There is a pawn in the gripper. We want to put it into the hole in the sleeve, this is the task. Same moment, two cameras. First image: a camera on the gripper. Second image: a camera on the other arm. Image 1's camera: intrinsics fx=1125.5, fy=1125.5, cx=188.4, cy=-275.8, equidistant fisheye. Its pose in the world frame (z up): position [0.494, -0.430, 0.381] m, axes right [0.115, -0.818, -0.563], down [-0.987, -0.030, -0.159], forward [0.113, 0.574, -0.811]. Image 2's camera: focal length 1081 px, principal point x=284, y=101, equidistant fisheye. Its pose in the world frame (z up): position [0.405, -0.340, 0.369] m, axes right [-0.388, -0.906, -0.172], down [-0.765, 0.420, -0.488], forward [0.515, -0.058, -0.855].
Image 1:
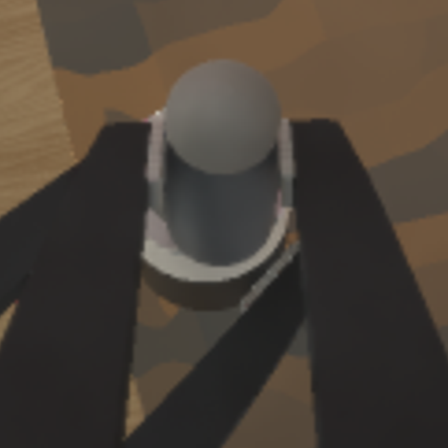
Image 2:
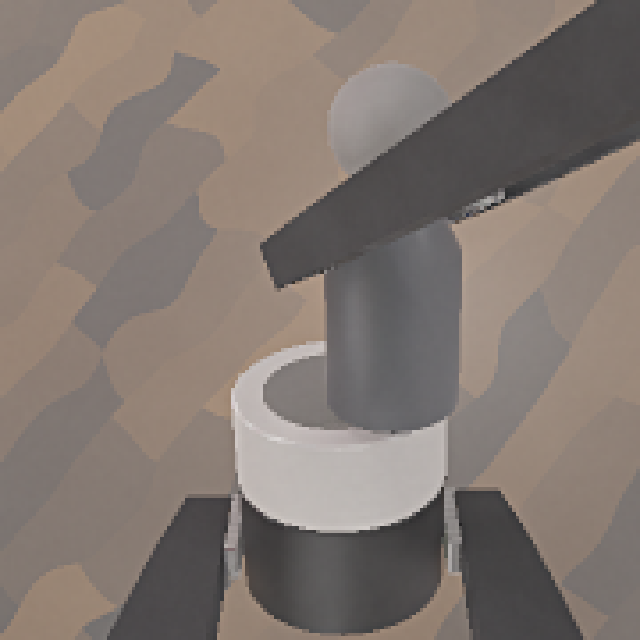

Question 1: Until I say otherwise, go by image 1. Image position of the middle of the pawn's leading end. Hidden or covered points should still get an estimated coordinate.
x=220, y=218

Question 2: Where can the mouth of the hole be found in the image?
x=203, y=175

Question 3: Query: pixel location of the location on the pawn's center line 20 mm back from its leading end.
x=221, y=166

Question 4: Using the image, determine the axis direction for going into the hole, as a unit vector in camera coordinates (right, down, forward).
[0.04, 0.72, 0.70]

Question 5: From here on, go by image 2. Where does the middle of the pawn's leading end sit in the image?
x=392, y=401

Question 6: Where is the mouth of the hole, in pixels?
x=339, y=388

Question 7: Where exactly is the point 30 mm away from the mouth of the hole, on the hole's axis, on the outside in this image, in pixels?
x=332, y=169

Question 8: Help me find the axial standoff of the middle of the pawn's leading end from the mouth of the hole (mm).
0.4

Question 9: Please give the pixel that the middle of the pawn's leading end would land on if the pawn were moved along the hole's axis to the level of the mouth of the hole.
x=392, y=403

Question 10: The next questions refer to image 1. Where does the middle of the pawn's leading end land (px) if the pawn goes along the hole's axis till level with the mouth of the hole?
x=220, y=219

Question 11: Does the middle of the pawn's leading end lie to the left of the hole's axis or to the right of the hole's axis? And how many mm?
2.1 mm right

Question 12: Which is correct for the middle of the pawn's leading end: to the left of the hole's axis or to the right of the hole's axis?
Right

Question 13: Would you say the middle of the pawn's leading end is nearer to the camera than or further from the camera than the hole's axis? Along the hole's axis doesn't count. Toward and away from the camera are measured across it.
Nearer

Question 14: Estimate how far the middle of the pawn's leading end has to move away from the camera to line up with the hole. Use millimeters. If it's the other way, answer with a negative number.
7.6
